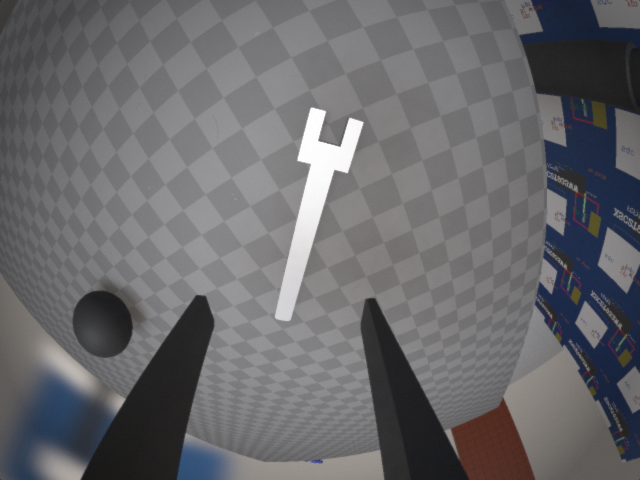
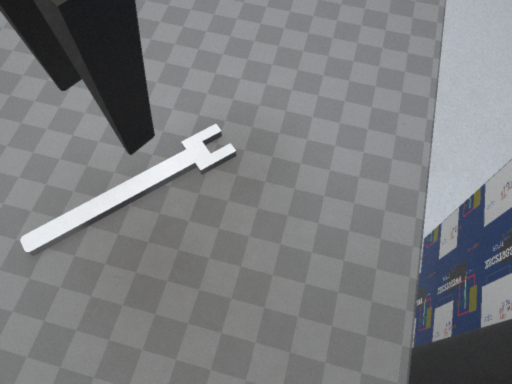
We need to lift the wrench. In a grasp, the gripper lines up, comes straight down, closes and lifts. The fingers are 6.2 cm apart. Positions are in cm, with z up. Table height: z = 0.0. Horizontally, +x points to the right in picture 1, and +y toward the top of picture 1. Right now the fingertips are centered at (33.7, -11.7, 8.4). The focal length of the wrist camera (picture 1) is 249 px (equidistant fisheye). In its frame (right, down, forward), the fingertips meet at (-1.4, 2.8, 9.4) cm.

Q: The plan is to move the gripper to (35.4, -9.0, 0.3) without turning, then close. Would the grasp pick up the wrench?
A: Yes

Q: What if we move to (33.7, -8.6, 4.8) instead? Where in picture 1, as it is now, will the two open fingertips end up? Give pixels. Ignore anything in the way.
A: (220, 203) and (355, 203)

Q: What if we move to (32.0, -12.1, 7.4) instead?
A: (186, 299) and (319, 304)

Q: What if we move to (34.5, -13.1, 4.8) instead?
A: (249, 280) and (363, 281)

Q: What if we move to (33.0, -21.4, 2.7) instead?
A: (254, 340) and (329, 341)

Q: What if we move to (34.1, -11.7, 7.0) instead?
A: (227, 287) and (366, 289)

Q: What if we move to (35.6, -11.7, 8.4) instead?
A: (252, 310) and (405, 308)

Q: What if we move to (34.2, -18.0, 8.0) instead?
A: (251, 377) and (356, 377)
